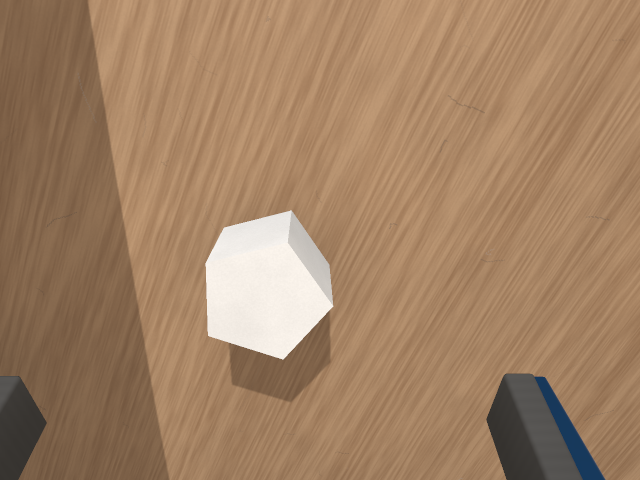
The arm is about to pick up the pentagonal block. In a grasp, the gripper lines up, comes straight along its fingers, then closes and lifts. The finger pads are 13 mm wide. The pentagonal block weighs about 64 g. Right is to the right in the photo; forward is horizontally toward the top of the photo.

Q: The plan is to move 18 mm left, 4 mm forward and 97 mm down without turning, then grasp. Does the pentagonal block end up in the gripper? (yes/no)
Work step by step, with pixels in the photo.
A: Open fingertips: (123, 224) and (359, 225)
Their height above the table: 27 mm
Way in: clear.
The fingers overlap it by 15 mm from their tips.
They only catch its edge, so the first finger pushes it aside.
Answer: no

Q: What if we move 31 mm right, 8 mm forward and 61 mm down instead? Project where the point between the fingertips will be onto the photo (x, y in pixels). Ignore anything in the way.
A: (379, 246)

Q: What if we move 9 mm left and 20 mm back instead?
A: (230, 474)

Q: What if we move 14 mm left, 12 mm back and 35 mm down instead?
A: (230, 349)
